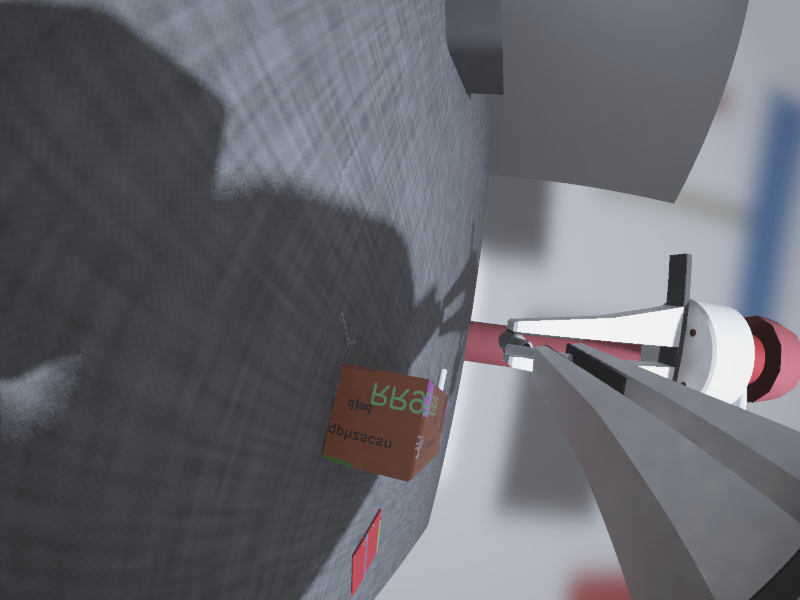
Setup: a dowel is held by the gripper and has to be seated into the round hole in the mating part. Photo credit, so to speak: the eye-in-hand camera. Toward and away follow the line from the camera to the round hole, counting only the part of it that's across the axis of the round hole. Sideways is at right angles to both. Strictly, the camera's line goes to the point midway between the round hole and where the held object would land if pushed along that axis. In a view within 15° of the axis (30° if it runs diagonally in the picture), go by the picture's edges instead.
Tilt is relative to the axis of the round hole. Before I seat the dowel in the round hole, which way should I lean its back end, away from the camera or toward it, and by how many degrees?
Toward the camera, by 25 degrees.
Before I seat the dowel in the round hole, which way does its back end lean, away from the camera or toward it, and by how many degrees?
Away from the camera, by 25 degrees.
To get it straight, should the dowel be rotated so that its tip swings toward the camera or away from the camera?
Away from the camera
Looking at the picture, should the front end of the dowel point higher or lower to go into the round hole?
higher
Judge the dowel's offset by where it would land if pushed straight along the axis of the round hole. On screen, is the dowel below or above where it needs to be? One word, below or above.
below
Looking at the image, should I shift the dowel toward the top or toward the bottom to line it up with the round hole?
Shift it toward the top of the image.
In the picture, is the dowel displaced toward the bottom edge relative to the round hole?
Yes
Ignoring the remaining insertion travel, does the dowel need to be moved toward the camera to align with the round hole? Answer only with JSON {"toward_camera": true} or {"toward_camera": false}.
{"toward_camera": false}
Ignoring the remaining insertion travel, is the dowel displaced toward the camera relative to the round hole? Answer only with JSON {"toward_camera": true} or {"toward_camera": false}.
{"toward_camera": true}
